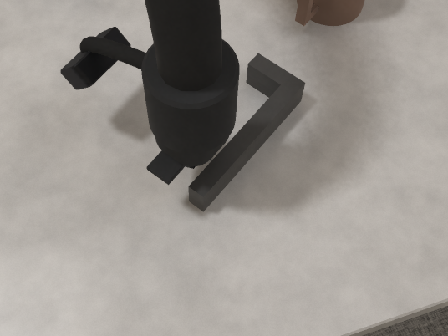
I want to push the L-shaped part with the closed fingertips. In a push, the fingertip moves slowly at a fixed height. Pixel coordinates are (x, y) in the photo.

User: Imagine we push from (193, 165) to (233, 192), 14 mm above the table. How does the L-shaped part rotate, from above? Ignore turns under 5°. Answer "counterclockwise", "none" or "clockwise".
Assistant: counterclockwise
